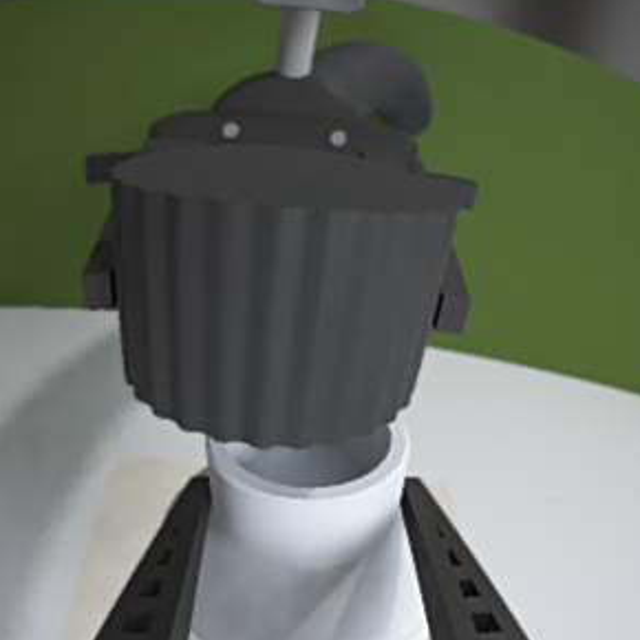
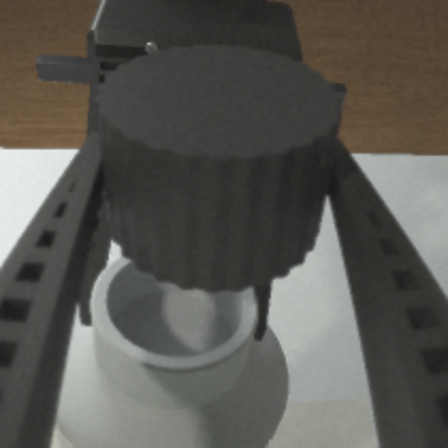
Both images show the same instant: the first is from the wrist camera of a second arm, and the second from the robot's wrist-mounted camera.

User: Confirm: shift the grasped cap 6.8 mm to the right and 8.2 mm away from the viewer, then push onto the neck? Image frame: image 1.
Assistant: No. Tilt the grasped cap's back end 5.0° to the left, pivoting on its leading end. Then make that move, and slide it straight on.
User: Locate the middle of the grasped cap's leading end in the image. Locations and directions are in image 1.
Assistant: (270, 356)
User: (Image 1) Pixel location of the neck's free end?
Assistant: (307, 430)
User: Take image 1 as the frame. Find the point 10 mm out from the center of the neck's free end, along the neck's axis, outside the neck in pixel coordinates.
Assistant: (309, 388)
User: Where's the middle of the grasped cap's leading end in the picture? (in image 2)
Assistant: (214, 214)
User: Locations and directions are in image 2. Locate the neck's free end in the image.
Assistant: (175, 299)
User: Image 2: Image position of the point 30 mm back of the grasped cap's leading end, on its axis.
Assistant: (219, 95)
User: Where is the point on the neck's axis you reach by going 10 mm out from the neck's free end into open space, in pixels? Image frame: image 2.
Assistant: (178, 272)
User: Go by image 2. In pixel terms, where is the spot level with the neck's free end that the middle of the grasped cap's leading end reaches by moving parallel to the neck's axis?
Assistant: (204, 277)
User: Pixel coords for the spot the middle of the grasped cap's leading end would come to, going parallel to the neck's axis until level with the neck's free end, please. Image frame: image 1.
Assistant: (272, 456)
